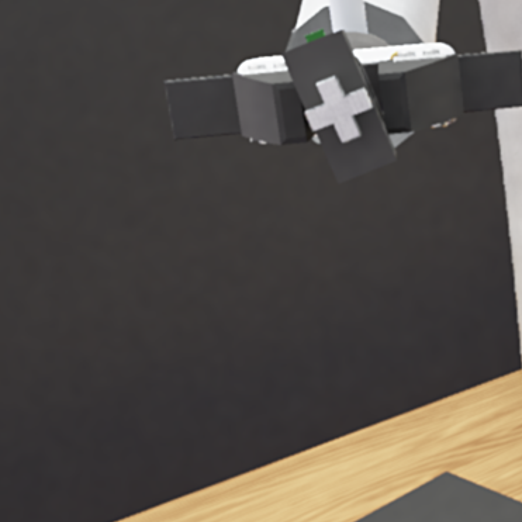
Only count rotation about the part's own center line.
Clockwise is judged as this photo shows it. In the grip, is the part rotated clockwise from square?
No
